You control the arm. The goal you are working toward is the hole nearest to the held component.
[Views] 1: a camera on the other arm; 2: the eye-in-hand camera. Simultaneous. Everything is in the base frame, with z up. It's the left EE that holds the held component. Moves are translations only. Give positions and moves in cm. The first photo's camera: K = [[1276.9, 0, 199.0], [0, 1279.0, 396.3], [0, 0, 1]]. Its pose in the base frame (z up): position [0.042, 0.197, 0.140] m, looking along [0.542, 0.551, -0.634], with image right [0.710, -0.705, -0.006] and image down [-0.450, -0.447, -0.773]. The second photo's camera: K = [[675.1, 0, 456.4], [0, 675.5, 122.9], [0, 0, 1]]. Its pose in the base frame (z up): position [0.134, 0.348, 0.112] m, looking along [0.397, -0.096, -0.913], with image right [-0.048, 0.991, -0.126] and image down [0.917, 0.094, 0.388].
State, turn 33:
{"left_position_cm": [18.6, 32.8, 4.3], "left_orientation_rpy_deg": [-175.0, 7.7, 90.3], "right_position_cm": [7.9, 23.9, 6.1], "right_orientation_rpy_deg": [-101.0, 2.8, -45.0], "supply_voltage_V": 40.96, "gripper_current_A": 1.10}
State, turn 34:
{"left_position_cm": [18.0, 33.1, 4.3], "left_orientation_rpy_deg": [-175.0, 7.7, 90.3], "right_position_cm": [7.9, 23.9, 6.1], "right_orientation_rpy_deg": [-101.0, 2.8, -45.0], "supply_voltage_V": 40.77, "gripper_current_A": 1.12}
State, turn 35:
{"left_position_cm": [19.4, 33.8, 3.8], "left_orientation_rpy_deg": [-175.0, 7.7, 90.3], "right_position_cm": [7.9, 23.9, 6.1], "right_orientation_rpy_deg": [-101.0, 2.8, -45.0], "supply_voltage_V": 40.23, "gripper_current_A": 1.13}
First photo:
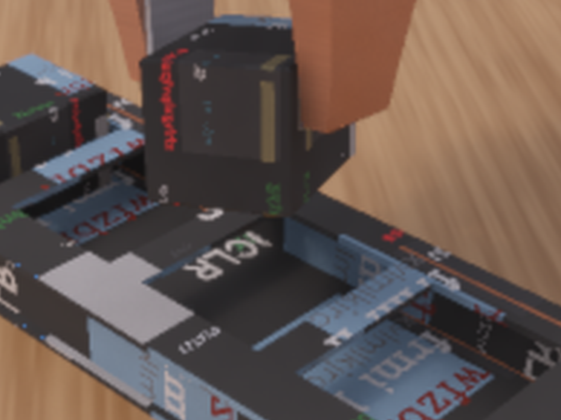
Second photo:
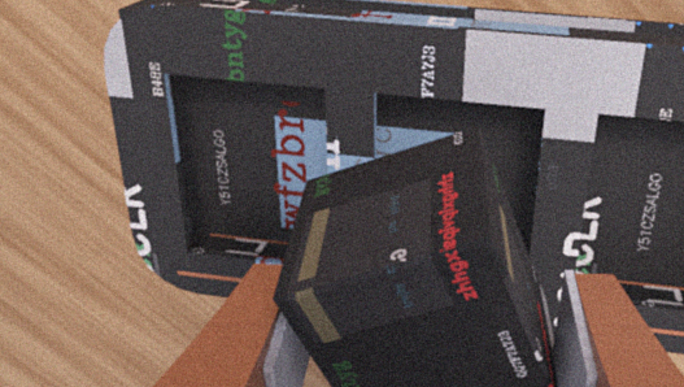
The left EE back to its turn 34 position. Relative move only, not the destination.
[-1.4, -0.7, 0.5]
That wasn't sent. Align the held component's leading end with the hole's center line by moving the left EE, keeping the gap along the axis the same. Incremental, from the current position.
[0.5, 0.0, 0.0]
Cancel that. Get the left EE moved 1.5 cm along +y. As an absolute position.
[19.4, 35.3, 3.8]
